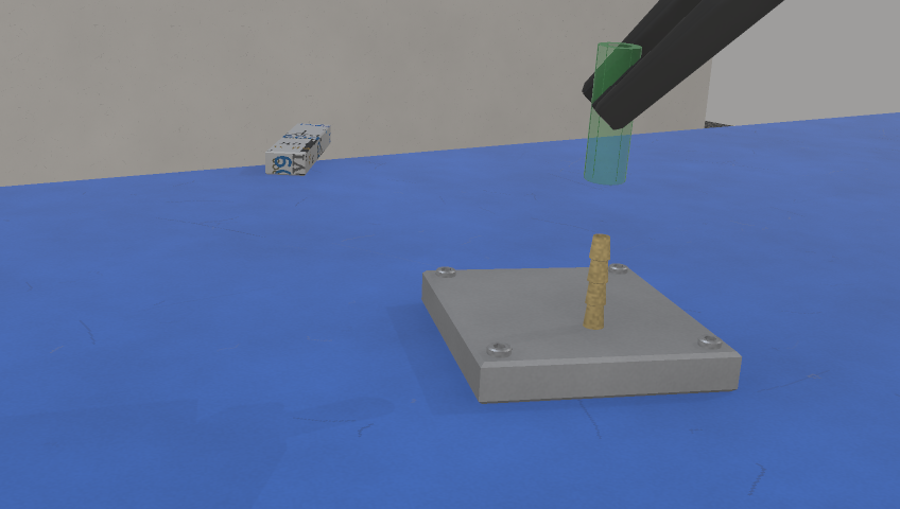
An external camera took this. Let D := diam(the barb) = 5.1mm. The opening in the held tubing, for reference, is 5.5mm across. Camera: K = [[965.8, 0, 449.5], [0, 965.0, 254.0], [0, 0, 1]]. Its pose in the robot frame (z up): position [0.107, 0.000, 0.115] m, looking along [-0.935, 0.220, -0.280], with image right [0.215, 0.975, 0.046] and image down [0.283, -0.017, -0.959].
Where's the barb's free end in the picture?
(601, 236)

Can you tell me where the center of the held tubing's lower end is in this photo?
(604, 179)

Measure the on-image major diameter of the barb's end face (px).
17 px

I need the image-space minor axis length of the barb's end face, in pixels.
4 px

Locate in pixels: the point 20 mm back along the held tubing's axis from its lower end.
(614, 93)

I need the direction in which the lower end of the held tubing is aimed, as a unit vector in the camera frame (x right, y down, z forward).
[-0.06, 0.94, 0.35]

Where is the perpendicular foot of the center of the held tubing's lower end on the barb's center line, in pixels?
(607, 179)

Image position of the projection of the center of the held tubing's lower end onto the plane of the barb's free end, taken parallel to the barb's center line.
(599, 236)

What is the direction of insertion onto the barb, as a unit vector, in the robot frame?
[0.00, 0.00, -1.00]

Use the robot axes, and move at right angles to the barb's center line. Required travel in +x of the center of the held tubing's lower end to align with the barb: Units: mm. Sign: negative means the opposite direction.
-0.7

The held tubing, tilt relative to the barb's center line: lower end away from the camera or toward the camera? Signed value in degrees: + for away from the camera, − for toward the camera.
4

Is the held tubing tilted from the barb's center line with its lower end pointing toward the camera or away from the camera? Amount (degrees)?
away, 4°

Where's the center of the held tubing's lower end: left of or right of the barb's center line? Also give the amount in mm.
left, 0.6 mm

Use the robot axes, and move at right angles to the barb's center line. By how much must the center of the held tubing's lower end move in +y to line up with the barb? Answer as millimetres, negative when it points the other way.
0.9

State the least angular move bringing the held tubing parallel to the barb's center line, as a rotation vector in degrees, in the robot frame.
[0, -4, 0]

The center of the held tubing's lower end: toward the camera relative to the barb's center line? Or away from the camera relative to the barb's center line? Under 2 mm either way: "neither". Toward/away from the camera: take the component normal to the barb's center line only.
neither
